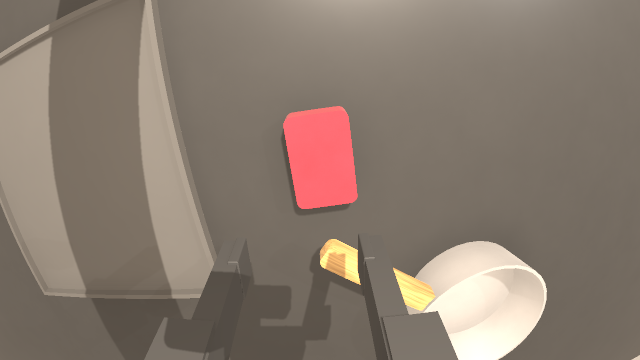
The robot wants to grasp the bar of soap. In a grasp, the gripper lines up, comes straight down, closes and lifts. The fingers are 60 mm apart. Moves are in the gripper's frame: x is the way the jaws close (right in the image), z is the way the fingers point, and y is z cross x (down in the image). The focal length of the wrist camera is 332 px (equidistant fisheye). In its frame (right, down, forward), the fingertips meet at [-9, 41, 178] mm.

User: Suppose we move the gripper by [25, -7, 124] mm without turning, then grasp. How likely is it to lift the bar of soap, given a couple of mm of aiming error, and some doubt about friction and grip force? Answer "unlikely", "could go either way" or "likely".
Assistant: unlikely

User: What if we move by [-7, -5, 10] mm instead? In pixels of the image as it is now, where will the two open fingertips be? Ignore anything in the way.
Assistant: [238, 238] and [342, 235]

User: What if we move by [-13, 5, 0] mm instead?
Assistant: [229, 262] and [334, 260]

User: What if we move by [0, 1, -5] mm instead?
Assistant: [248, 262] and [359, 258]

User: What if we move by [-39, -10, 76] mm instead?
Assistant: [215, 188] and [293, 185]

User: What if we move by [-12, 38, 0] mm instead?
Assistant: [240, 305] and [336, 303]

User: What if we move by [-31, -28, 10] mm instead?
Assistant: [194, 204] and [299, 201]

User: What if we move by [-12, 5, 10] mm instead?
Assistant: [233, 253] and [334, 250]

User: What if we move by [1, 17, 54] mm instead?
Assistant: [265, 233] and [349, 230]
